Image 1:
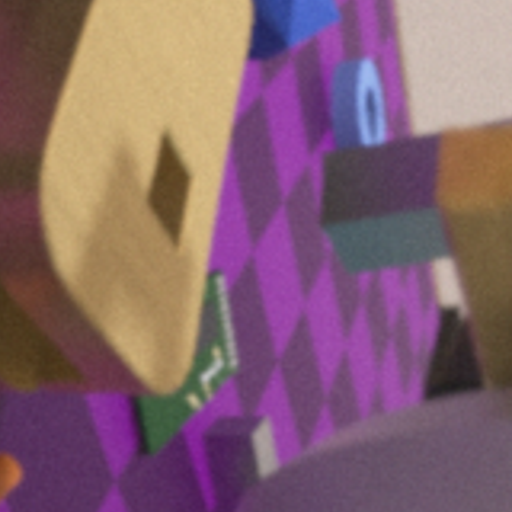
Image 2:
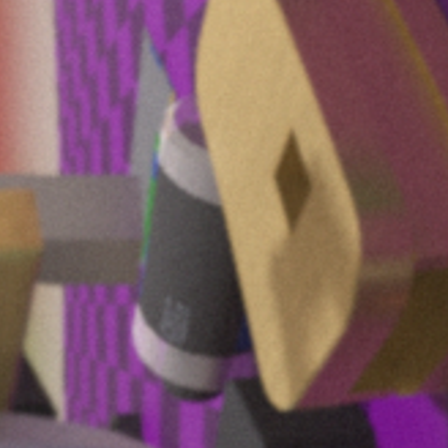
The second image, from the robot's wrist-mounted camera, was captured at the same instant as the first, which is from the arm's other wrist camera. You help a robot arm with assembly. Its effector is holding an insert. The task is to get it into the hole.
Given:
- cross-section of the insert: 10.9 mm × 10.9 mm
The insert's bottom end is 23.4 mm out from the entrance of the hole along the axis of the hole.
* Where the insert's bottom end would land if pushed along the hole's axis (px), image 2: (296, 223)
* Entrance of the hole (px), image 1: (173, 189)
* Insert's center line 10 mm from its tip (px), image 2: (66, 230)
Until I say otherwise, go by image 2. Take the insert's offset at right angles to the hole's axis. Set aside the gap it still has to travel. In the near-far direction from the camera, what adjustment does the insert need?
Move it farther from the camera.
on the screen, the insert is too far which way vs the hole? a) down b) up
a
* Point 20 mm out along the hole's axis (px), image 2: (157, 186)
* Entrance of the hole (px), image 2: (289, 181)
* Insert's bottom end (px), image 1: (334, 214)
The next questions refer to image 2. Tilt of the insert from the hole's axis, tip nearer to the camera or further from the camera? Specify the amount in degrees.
Nearer, 6 degrees
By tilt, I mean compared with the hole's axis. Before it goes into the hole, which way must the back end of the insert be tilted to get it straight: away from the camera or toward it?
The back end must be tilted 6° toward the camera.
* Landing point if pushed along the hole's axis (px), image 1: (160, 222)
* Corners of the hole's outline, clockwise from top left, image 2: (289, 123), (310, 187), (288, 238), (270, 176)
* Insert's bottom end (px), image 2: (138, 230)
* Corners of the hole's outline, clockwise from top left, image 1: (165, 125), (195, 179), (181, 252), (148, 200)
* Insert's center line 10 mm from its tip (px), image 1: (413, 200)
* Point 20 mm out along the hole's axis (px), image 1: (316, 181)
